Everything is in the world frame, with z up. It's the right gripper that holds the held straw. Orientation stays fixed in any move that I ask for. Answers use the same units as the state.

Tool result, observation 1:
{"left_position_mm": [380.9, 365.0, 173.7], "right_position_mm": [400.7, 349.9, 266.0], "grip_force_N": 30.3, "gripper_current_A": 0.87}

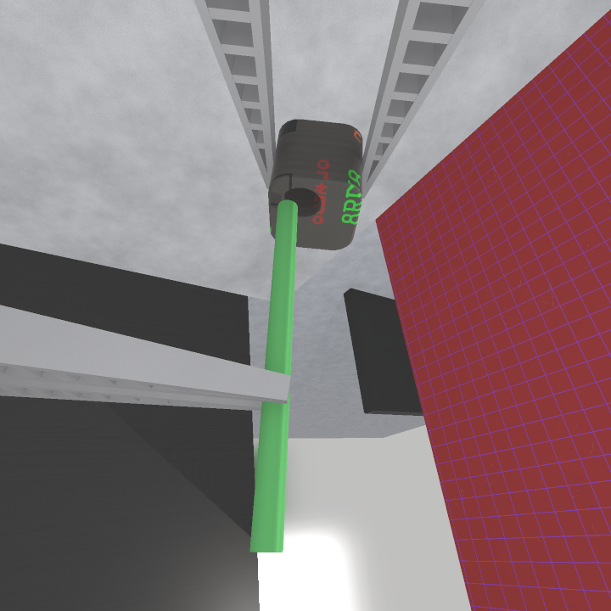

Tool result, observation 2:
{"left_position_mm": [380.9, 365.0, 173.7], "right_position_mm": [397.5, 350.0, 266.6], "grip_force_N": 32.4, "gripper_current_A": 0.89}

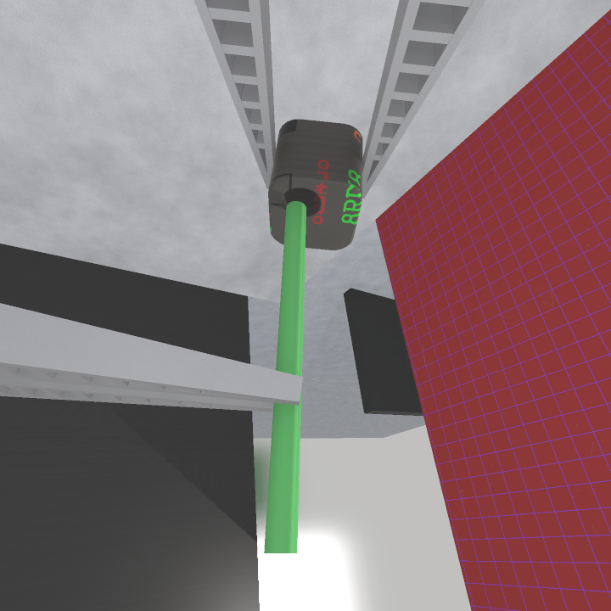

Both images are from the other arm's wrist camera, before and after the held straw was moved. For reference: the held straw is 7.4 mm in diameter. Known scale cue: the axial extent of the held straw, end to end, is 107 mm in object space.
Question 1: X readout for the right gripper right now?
397.5
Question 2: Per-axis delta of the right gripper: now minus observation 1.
[-3.2, 0.1, 0.6]
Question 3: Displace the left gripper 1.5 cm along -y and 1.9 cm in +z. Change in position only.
[0.0, -15.0, 19.0]
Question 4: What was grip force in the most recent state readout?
32.4 N
